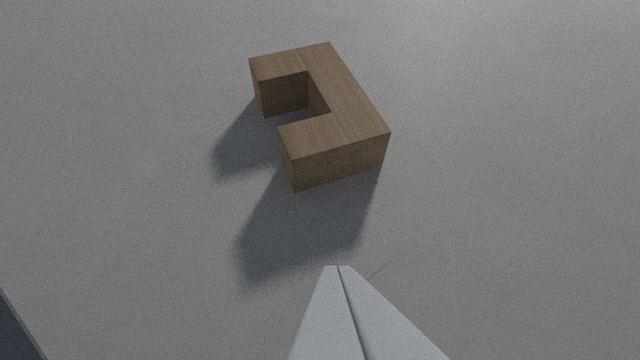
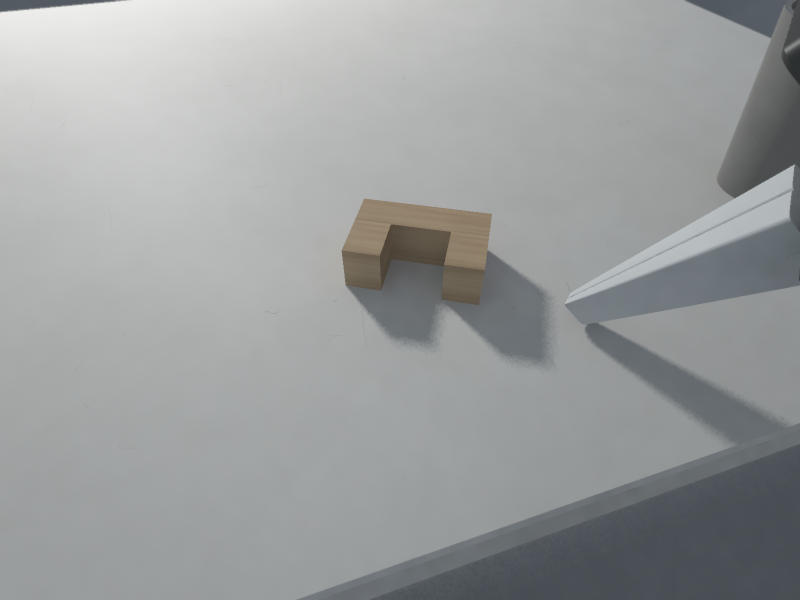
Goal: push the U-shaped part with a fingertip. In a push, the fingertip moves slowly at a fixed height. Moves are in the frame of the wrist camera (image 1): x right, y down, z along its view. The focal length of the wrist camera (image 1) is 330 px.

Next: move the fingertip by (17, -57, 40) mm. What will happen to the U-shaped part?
It slides, and turns counterclockwise by about 10° (seen from above).

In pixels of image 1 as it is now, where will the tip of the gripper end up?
(363, 153)

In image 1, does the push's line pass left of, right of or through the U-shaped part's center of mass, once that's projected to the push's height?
Right of it
